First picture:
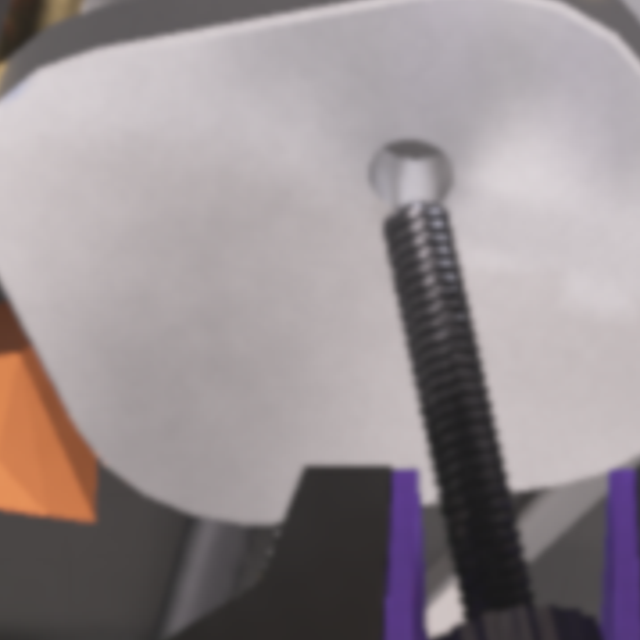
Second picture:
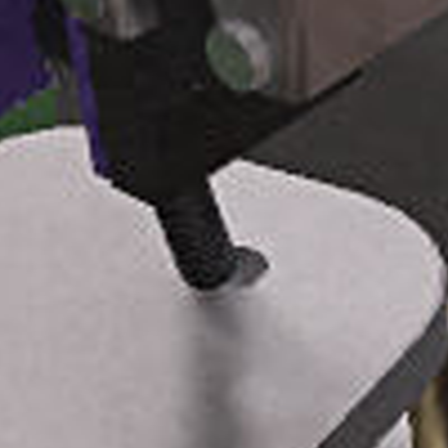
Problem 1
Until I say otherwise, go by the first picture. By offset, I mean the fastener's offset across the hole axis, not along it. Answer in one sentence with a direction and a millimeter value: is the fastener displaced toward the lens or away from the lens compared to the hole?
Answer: It is displaced 2.5 mm away from the lens.
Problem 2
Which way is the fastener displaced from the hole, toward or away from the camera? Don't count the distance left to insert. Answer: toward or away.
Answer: away
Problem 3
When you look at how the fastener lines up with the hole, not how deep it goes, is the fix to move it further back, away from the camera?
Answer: No
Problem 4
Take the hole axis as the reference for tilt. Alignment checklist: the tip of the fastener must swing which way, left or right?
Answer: right
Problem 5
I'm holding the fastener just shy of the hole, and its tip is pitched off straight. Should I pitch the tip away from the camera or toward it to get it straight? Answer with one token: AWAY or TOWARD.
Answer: AWAY
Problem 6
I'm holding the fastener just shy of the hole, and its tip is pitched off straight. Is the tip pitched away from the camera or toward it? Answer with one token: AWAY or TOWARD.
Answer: TOWARD
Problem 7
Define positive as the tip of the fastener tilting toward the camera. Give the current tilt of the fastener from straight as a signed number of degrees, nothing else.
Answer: 17.3
